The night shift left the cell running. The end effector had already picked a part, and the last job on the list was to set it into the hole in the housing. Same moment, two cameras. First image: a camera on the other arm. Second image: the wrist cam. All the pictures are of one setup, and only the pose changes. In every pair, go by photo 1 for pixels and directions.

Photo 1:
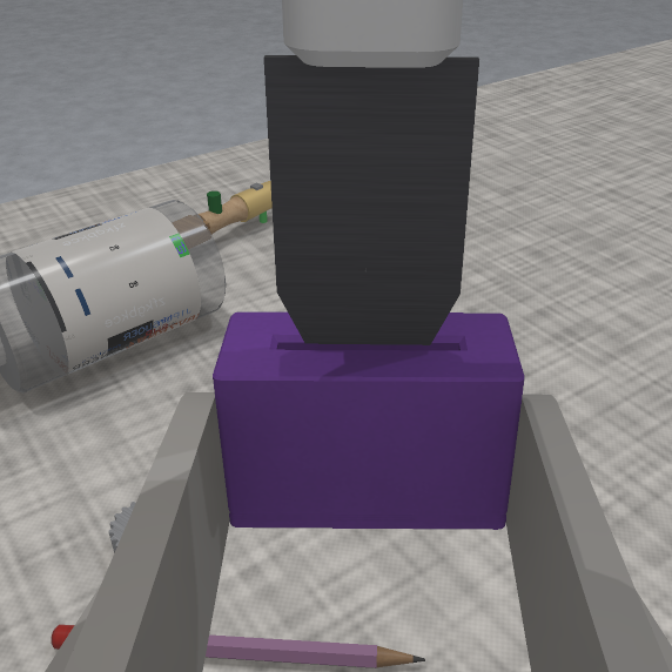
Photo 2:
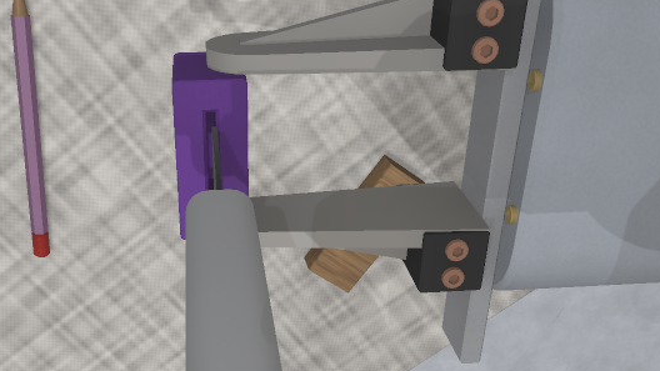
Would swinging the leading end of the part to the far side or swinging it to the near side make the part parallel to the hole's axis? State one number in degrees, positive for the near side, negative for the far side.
0.1

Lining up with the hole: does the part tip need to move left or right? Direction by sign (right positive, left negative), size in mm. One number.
0

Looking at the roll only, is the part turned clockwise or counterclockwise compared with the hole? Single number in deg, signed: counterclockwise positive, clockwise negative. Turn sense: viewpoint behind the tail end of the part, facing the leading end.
0.0

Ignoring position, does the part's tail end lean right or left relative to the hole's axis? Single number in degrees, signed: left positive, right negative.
-0.4

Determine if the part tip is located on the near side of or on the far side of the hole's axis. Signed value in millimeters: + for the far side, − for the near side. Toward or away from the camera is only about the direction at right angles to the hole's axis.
-1
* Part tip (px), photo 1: (367, 343)
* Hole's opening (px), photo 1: (368, 342)
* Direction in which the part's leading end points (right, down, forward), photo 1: [-0.01, 0.85, 0.52]
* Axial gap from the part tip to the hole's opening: 0 mm

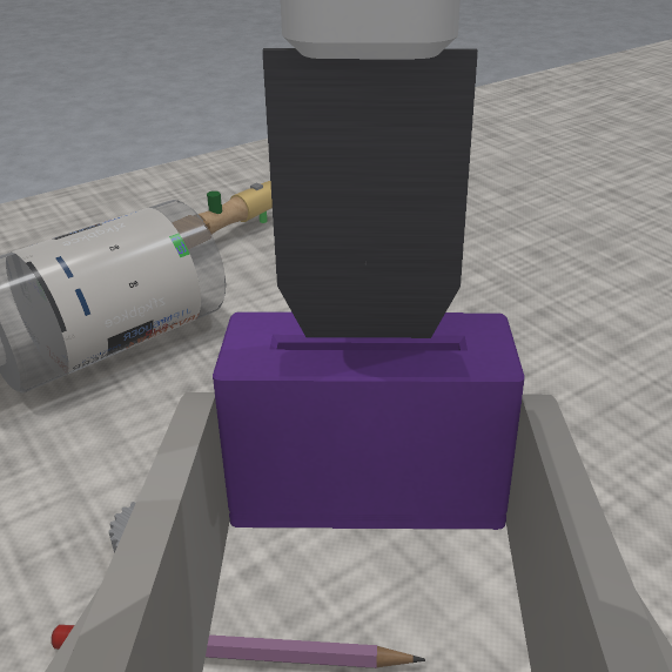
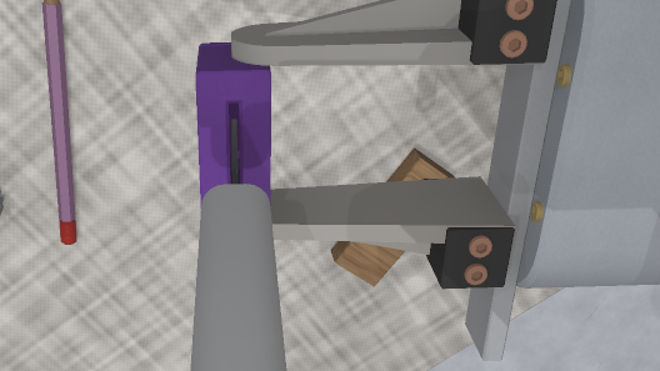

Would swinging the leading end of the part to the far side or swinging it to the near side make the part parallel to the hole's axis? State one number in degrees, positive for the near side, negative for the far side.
0.0

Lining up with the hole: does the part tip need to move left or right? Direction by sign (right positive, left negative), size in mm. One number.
0

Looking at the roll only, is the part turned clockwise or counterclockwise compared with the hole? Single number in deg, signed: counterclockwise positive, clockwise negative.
0.0

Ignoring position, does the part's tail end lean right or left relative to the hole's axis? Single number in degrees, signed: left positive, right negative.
0.0

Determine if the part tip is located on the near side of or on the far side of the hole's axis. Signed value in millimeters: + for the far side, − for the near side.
0
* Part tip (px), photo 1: (368, 336)
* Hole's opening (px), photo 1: (368, 342)
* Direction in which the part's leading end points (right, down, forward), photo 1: [0.00, 0.85, 0.52]
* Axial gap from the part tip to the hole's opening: 1 mm

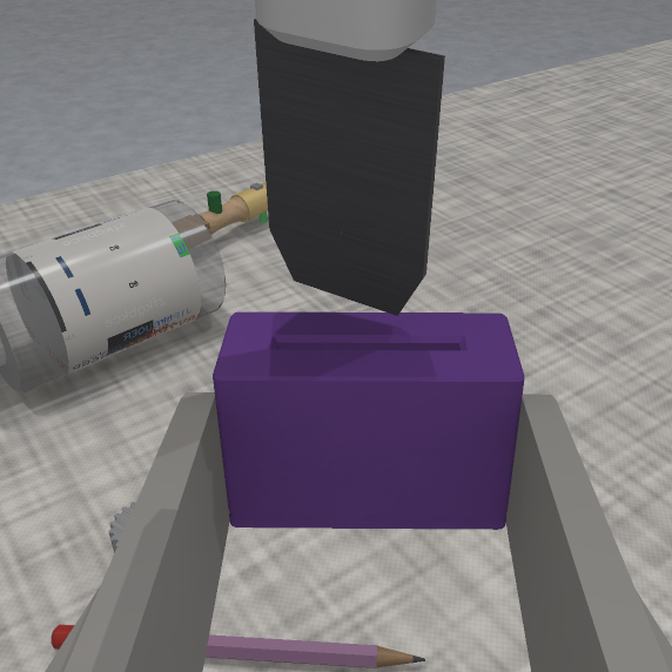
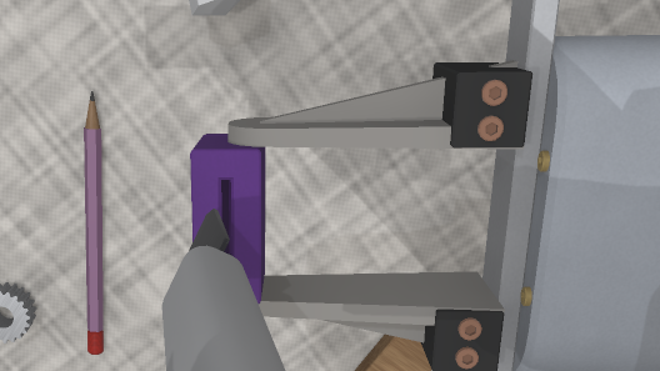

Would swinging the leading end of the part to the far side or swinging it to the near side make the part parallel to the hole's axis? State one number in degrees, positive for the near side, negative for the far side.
10.2

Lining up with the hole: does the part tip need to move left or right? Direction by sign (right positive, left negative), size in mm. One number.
3

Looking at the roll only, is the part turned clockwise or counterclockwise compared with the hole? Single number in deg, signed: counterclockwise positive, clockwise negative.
-26.9

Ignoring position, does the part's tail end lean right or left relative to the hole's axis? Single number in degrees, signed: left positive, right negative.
-0.8

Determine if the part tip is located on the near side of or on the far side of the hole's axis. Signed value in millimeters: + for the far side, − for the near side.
8
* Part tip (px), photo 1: (345, 296)
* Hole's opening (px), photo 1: (368, 342)
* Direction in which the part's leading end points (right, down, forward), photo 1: [-0.01, 0.75, 0.66]
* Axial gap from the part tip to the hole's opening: 2 mm

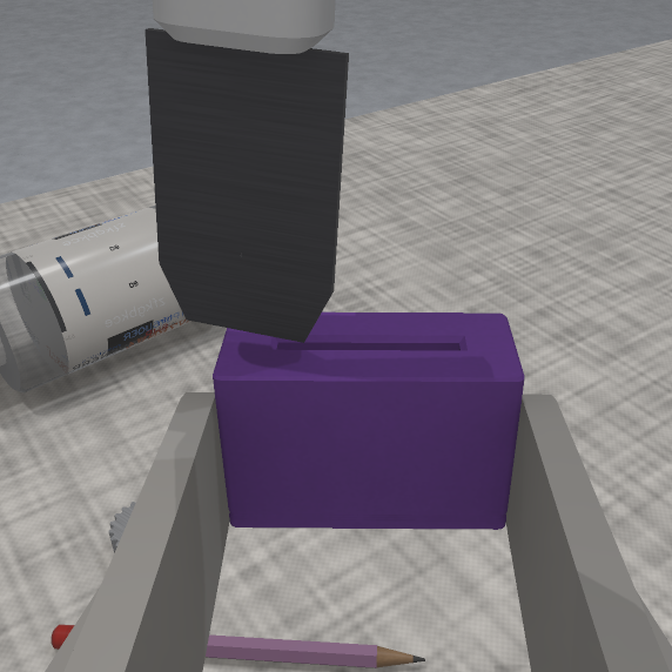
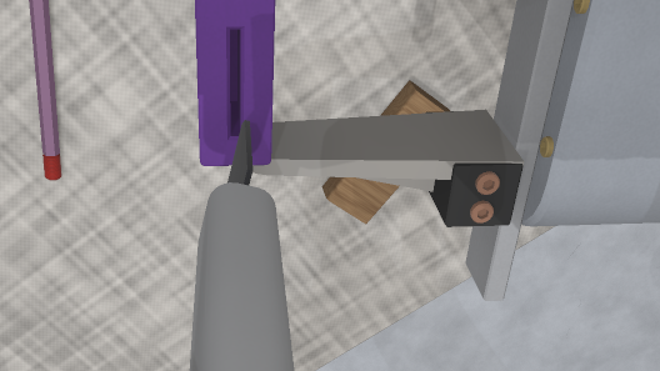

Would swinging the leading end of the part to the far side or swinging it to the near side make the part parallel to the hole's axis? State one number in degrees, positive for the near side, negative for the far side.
-0.8

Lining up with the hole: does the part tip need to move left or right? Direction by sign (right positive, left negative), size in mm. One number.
17

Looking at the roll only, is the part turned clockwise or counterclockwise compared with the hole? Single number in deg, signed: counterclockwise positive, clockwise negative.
-13.6

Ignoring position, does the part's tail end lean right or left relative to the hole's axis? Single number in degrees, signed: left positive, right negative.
-4.4

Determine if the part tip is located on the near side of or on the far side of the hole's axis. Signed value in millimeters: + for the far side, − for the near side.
2
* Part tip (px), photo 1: (245, 330)
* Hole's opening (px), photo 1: (368, 342)
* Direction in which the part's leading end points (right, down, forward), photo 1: [-0.07, 0.86, 0.50]
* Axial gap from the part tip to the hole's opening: 2 mm
